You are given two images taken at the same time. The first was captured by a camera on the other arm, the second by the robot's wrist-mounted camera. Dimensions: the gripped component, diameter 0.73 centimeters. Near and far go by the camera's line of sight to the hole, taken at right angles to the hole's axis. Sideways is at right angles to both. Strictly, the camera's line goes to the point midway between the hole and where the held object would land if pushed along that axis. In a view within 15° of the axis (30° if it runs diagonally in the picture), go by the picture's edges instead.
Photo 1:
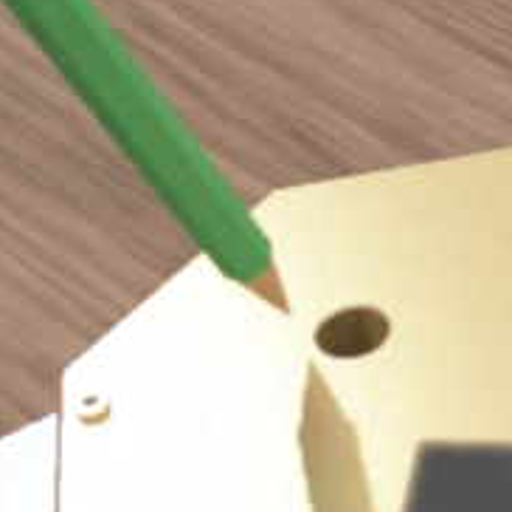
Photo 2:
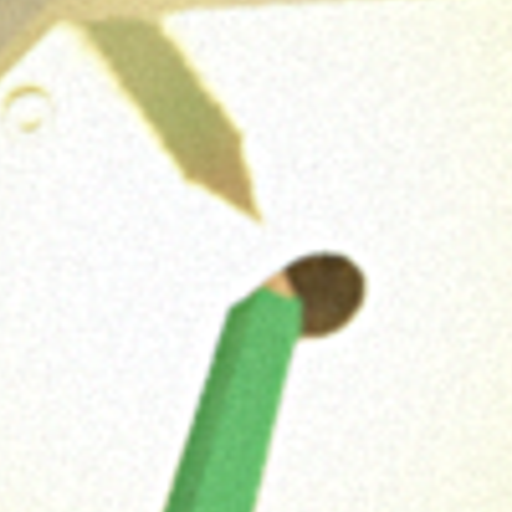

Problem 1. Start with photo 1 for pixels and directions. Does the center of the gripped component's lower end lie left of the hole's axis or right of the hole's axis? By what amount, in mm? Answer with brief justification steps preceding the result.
Leading end at (290, 316), hole at (352, 331)
Gap along the axis ≈ 4.1 mm
Pushed straight in, it lands at (297, 339)
Its miss has a component of 54.6 px left
Scale that way ≈ 7.92 px/mm
Offset = 54.6 / 7.92 = 6.9 mm
=> left, 6.9 mm
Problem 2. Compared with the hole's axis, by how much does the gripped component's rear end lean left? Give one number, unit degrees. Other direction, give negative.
15
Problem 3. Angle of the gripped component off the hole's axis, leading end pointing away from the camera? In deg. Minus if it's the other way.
6
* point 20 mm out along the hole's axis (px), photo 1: (320, 209)
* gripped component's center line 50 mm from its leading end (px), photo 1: (79, 42)
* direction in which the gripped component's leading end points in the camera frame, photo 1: [0.32, 0.48, 0.81]
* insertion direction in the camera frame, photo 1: [0.10, 0.65, 0.75]
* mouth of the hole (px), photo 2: (315, 296)
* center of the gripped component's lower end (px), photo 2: (277, 270)
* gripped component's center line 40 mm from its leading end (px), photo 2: (220, 473)
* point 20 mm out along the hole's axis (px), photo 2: (355, 406)
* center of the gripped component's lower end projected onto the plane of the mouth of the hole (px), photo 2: (270, 249)
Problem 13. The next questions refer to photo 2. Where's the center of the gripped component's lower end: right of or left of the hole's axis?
left
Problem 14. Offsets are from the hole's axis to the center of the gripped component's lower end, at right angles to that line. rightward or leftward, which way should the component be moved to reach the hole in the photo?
rightward
